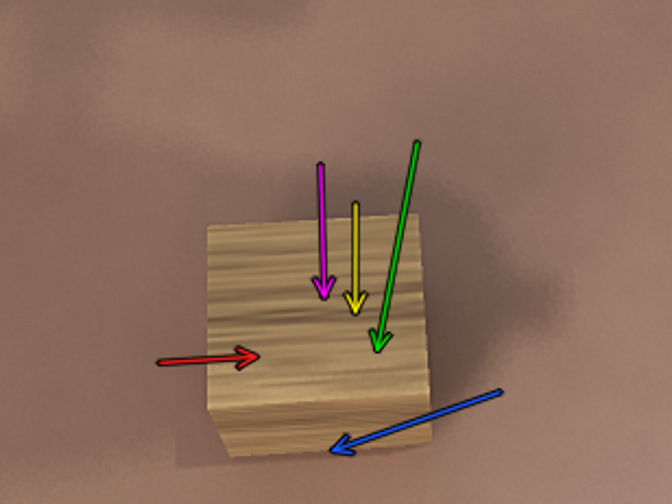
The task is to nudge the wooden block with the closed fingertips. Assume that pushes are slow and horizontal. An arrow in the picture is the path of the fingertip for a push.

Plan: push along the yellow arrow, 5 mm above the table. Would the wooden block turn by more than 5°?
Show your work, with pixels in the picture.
The push goes from (355, 203) to (355, 311).
In the picture, it goes mostly down.
The center of mass is at (322, 337). Projected to the push's height, it's at (327, 358).
The push's line passes right of the center of mass.
Pushing down, right of the center of mass, turns it clockwise.
Answer: Yes.
